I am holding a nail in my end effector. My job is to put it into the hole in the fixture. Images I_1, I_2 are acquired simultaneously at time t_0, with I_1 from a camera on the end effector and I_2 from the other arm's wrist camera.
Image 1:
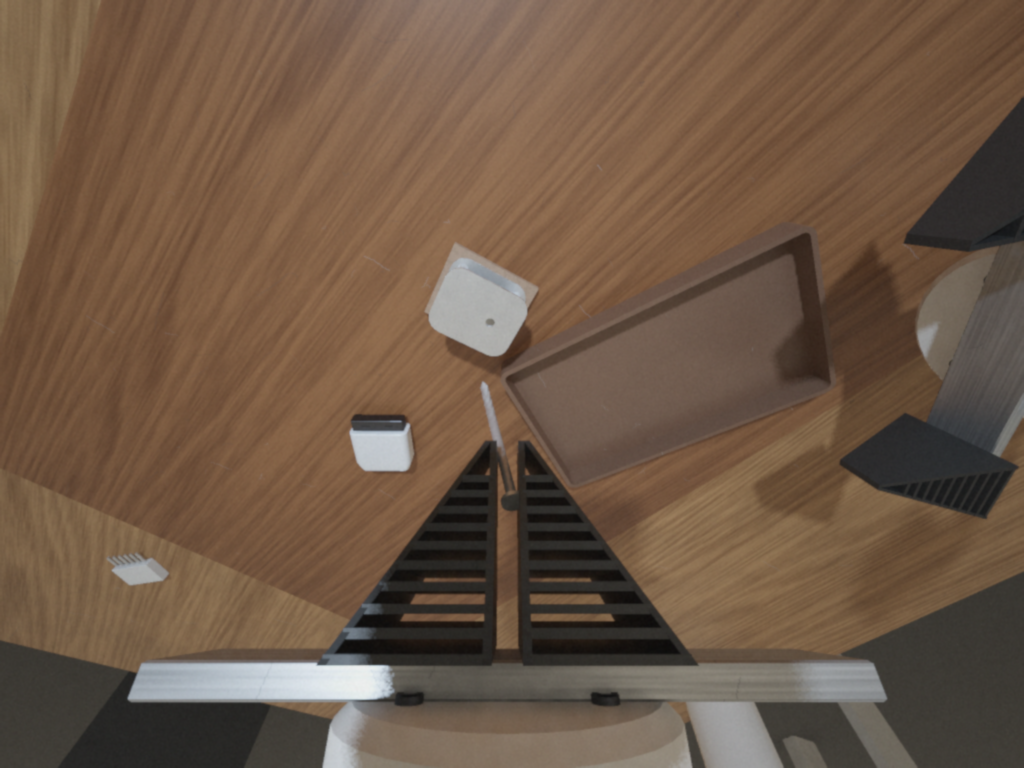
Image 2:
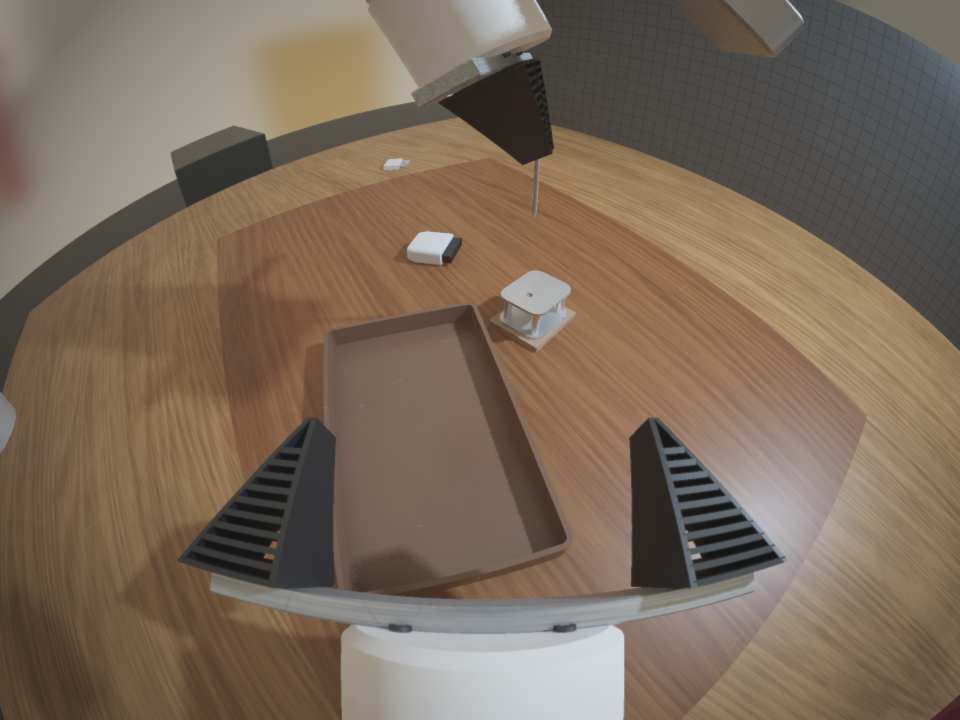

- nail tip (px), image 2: (533, 218)
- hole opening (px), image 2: (529, 294)
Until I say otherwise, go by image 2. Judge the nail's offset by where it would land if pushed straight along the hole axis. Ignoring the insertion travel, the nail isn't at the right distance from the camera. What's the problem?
It's too far from the camera.
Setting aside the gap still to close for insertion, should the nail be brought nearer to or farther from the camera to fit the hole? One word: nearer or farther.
nearer
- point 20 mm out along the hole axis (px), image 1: (488, 340)
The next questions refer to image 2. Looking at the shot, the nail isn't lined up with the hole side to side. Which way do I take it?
Right
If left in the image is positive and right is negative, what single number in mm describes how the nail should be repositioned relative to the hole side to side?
-2.0 mm
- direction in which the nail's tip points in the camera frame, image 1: [-0.18, -0.50, 0.84]
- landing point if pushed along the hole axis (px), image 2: (526, 293)
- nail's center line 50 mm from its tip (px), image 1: (509, 486)
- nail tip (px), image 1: (482, 382)
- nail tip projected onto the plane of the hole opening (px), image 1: (489, 326)
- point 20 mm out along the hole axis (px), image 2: (532, 267)
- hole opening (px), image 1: (490, 322)
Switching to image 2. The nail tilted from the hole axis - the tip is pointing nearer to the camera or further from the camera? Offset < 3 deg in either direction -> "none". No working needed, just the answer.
further
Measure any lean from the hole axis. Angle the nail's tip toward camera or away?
toward
